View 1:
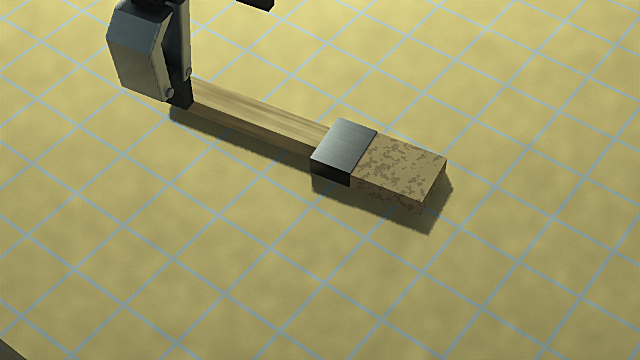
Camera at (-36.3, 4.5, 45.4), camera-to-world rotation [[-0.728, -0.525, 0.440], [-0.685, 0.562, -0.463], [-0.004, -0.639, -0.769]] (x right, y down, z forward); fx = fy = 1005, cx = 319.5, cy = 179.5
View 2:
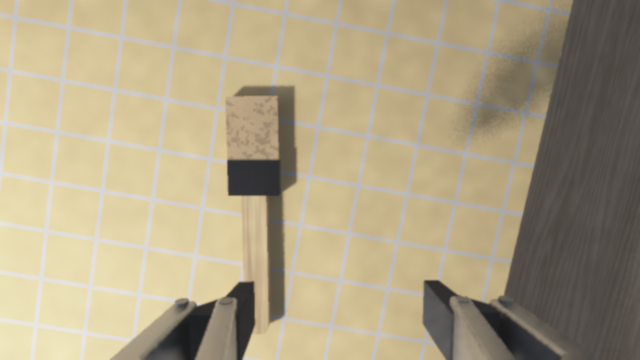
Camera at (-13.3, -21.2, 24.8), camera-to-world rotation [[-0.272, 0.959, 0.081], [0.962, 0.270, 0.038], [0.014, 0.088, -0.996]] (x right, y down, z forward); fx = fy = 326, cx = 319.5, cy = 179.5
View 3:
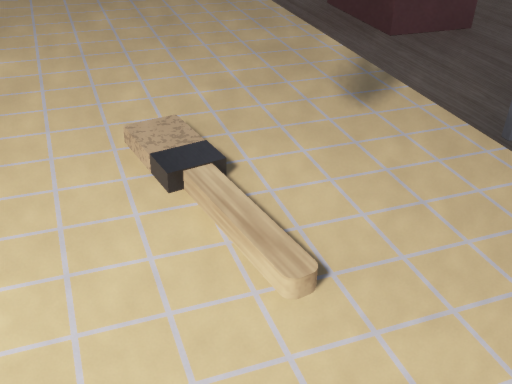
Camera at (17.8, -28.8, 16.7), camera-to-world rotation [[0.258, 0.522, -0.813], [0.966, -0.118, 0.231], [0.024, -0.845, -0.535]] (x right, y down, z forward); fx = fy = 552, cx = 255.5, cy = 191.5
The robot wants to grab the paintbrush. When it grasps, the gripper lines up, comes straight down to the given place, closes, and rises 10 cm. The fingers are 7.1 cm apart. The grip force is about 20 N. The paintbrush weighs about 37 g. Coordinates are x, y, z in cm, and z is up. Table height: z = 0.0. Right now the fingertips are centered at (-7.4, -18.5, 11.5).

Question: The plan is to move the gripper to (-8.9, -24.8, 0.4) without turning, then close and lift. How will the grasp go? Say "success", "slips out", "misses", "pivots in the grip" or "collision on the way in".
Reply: success

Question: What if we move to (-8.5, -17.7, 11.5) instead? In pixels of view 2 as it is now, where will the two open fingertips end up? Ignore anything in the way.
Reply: (279, 285) and (448, 284)

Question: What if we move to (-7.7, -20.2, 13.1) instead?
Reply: (204, 304) and (395, 303)
